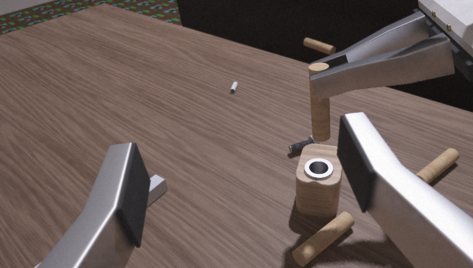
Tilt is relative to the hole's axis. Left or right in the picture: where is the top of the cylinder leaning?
Left

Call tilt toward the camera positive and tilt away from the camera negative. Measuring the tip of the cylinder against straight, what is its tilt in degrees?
+4°

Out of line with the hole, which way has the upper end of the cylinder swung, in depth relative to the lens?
Away from the lens
